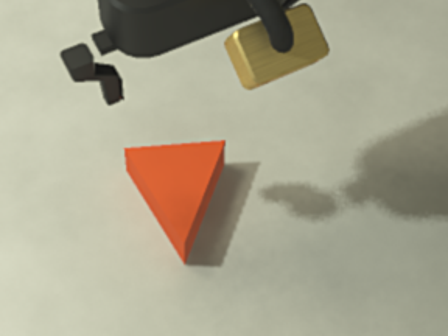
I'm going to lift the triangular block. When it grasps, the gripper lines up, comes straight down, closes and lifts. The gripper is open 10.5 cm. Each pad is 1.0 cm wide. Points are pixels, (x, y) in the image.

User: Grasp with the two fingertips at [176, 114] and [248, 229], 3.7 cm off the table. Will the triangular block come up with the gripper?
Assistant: No.
